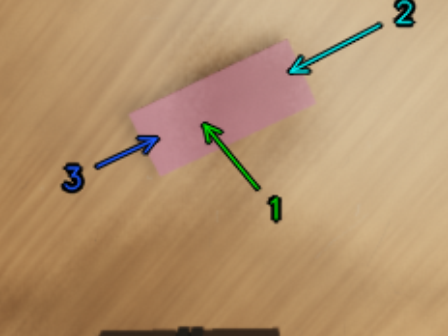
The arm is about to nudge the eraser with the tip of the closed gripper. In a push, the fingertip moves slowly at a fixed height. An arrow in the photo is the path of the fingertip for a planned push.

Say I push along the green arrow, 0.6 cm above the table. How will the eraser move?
It slides, and turns clockwise by about 25° (seen from above).
